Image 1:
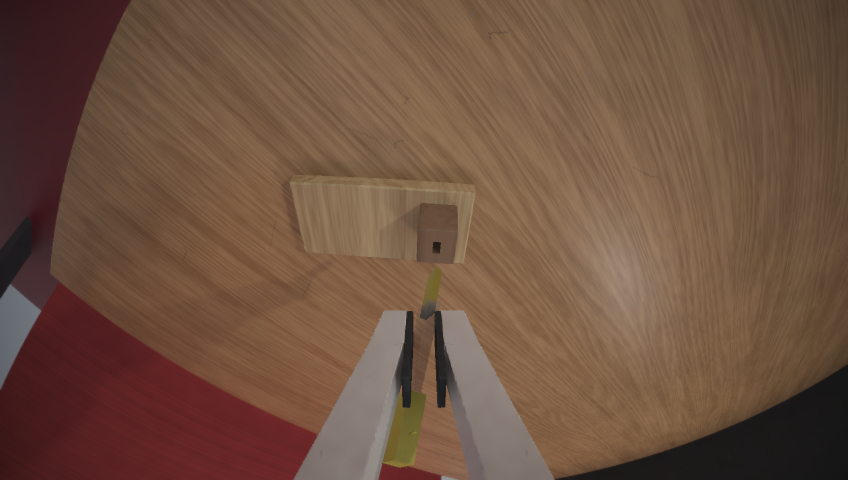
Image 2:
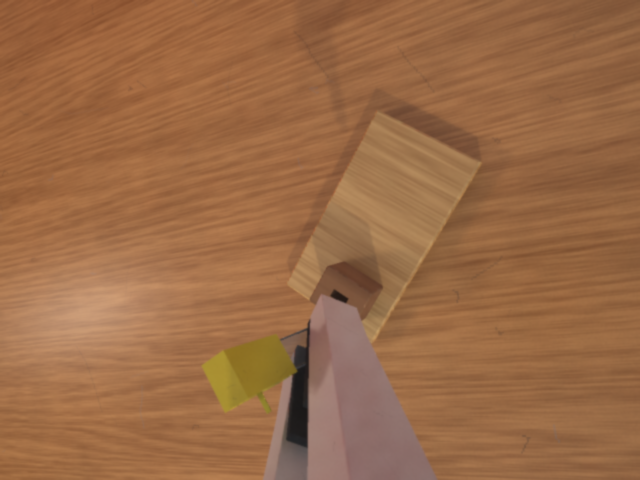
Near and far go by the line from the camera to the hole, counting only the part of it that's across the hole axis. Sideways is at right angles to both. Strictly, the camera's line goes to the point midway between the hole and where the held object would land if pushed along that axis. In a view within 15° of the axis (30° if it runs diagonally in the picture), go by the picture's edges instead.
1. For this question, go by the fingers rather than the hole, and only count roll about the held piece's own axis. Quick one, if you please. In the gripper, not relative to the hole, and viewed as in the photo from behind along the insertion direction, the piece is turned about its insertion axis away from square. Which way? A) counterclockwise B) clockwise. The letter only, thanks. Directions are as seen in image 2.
B

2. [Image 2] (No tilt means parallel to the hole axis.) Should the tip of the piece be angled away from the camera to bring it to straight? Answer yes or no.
no

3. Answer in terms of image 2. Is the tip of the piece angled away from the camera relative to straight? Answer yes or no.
yes

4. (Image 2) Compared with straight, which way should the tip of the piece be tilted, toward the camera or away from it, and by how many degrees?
Toward the camera, 4.8°

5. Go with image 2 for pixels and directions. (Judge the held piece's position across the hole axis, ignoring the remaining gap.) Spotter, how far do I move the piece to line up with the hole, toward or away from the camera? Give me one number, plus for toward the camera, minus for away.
-5 mm

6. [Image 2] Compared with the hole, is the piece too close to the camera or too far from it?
Too close

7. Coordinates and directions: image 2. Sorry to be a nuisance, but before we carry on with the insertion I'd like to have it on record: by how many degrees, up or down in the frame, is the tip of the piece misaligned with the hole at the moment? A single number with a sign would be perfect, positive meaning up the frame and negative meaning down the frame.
-4.7°

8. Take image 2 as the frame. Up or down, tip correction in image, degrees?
Up 4.7°

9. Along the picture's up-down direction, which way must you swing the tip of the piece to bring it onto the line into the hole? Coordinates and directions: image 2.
Upward

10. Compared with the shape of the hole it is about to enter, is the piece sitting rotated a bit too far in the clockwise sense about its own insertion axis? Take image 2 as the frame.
Yes

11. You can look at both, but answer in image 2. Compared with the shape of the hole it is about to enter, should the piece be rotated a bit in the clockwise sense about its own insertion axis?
No

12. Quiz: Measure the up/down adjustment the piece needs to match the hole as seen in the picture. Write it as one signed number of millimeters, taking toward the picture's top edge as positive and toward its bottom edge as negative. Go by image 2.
+10 mm
